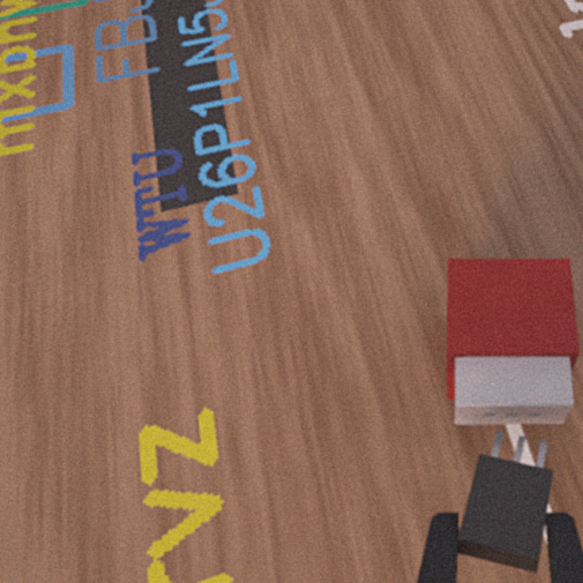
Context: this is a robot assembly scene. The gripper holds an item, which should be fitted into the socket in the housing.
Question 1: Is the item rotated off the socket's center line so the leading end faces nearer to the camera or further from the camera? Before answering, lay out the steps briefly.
If it were straight, the item would be seen about 77° from end-on
It's seen about 55° from end-on
Its rear end leans 77 - 55 = 22° nearer to the camera, so its leading end points further from the camera
So: Further
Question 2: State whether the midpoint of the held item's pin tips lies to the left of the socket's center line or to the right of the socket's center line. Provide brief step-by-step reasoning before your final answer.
Leading end at [521, 438], socket at [511, 415]
Gap along the axis ≈ 5.3 mm
Pushed straight in, it lands at [520, 414]
Its miss has a component of 8.9 px to the right
Scale that way ≈ 4.29 px/mm
Offset = 8.9 / 4.29 = 2.1 mm
So: Right
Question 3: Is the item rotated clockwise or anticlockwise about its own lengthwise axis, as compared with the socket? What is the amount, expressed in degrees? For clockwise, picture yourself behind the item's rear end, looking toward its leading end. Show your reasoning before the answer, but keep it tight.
Across its leading end, its midline runs from [496, 432] to [547, 443]
Matched to the socket, that would run from [497, 431] to [547, 444]
So it's rolled about 2° anticlockwise
So: 2° anticlockwise
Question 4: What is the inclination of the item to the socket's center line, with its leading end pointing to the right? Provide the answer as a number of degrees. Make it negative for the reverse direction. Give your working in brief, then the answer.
Leading end at [521, 438]
20 mm back along its center line: [504, 520]
If it were straight, that would be at [526, 534]
The difference has a component of 21.0 px to the left
At about 4.8 px/mm, that's 21.0 / 4.8 = 4.4 mm
Its rear end leans asin(4.4 / 20) = 13° that way, so its leading end points to the right
So: 13
